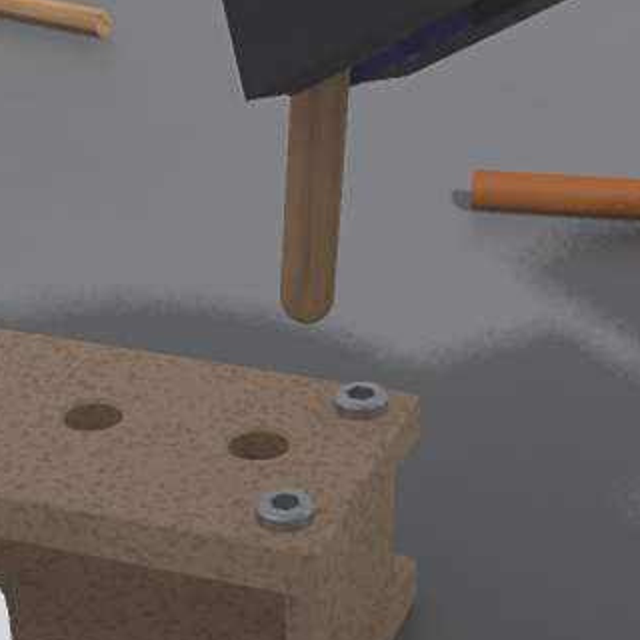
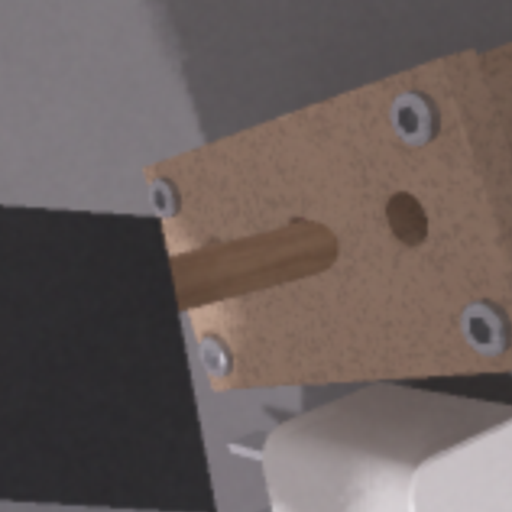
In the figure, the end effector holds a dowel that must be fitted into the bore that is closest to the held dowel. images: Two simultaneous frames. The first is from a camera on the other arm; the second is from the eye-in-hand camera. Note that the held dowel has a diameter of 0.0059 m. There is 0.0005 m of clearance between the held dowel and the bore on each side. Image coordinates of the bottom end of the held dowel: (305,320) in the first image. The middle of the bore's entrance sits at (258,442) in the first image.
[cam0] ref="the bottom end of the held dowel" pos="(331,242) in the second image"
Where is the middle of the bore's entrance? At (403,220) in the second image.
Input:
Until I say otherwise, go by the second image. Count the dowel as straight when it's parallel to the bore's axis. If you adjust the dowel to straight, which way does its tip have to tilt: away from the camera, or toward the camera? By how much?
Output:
Toward the camera, 3 degrees
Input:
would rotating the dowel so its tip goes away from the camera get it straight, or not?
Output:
no
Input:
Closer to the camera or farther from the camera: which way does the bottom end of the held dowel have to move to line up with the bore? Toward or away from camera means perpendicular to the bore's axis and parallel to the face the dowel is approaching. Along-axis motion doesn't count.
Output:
farther
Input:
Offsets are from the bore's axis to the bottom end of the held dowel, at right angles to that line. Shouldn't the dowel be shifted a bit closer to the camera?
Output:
No
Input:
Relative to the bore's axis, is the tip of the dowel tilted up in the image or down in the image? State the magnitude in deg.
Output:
down, 4°
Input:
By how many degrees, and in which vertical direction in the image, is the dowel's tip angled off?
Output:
4° down
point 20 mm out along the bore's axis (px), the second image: (274,266)
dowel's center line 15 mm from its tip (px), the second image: (225,270)
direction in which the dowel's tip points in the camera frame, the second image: [0.86, -0.15, 0.49]
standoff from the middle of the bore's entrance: 16 mm
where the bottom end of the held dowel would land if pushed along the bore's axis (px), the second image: (433,206)
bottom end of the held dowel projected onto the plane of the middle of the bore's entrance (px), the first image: (307,446)
